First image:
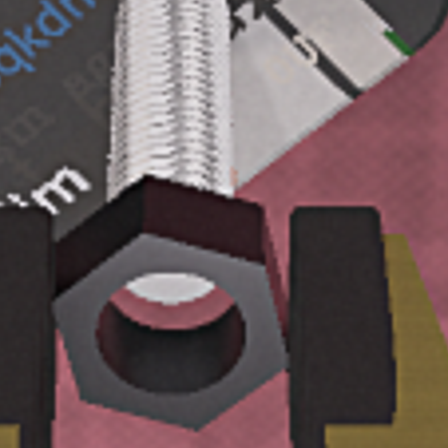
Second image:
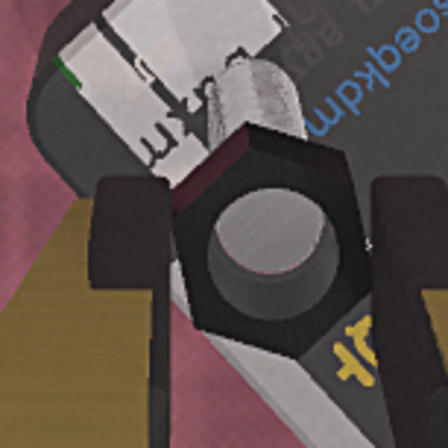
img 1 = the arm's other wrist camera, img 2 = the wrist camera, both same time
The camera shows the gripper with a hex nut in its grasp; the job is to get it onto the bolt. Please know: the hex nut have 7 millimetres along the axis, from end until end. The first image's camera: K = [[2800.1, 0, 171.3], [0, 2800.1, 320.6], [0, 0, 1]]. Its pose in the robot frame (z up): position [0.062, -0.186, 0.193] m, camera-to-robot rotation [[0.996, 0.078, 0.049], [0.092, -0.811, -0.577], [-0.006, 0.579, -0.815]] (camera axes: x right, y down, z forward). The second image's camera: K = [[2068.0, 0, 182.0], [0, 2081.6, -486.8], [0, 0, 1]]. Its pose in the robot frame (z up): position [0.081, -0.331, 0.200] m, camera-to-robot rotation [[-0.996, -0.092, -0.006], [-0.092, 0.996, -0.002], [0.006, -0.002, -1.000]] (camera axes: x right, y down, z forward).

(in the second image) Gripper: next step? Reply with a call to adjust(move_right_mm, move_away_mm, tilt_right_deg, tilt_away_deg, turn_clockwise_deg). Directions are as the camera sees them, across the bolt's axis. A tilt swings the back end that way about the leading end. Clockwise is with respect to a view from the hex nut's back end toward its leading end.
adjust(0.1, 0.4, -1, 0, 0)
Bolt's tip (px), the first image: (170, 254)
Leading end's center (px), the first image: (172, 269)
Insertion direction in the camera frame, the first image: [0.01, -0.58, 0.82]
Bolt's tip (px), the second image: (269, 221)
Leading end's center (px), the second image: (267, 220)
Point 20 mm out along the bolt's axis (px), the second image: (284, 330)
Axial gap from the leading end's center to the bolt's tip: 1.1 mm
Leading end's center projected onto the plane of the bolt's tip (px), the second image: (267, 215)
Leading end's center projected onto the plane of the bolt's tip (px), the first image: (172, 259)
